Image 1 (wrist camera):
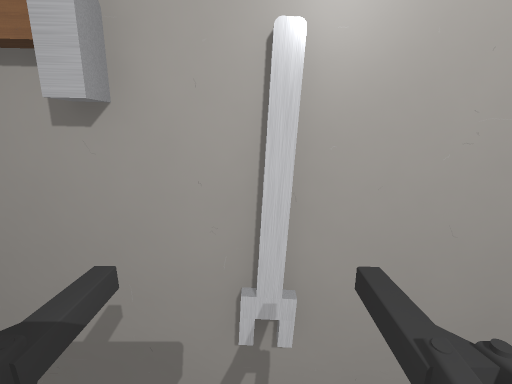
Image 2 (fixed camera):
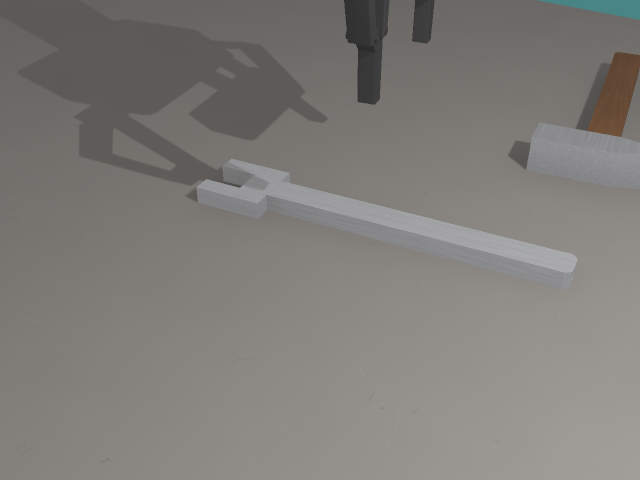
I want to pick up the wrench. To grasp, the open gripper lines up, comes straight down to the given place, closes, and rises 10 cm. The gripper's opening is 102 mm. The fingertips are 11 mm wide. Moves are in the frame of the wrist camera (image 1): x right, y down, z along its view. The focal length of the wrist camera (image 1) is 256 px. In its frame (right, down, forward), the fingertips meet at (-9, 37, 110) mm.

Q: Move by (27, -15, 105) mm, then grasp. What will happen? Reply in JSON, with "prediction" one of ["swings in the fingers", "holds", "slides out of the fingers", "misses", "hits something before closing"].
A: {"prediction": "holds"}

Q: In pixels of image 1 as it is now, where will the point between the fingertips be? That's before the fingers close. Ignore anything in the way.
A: (278, 218)

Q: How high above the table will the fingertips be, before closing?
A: 7 mm
